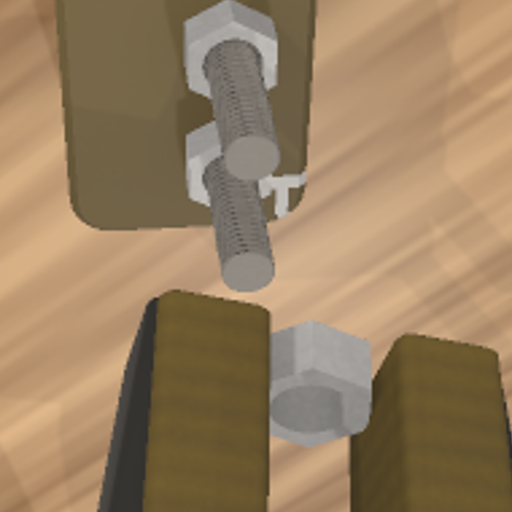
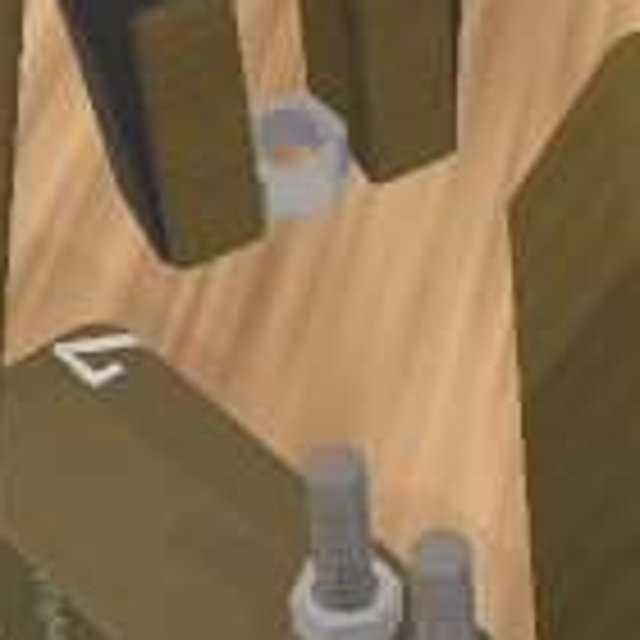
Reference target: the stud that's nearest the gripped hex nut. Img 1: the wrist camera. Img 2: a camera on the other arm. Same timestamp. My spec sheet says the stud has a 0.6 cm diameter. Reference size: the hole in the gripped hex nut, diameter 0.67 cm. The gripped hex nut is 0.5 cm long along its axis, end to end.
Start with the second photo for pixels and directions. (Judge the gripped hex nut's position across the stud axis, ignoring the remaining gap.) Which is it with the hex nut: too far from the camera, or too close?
Too far from the camera, 3.4 mm.
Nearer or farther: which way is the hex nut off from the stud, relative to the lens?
Farther
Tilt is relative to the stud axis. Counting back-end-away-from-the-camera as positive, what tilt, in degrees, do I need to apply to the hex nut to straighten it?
12 degrees
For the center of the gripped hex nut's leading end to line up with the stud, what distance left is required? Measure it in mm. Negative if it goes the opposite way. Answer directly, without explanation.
-1.7
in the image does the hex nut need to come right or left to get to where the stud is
right
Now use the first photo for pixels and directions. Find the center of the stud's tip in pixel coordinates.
(252, 159)
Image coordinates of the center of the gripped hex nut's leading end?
(309, 359)
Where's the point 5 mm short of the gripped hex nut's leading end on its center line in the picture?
(310, 408)
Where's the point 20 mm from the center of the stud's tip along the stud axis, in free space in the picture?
(279, 290)
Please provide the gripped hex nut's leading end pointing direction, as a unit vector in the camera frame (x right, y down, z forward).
[-0.01, -0.79, 0.62]
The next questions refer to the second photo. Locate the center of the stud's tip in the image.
(334, 462)
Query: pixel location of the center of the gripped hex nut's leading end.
(291, 173)
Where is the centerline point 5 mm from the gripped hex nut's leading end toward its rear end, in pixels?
(287, 137)
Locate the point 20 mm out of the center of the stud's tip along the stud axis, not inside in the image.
(321, 305)
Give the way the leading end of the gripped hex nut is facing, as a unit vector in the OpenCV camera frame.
[0.08, 0.67, 0.74]
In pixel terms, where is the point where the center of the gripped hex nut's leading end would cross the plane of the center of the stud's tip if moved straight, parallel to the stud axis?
(314, 439)
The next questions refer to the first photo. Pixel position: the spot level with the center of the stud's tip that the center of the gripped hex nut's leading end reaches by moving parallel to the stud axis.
(259, 128)
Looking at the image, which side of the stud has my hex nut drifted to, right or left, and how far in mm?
Right, 1.3 mm
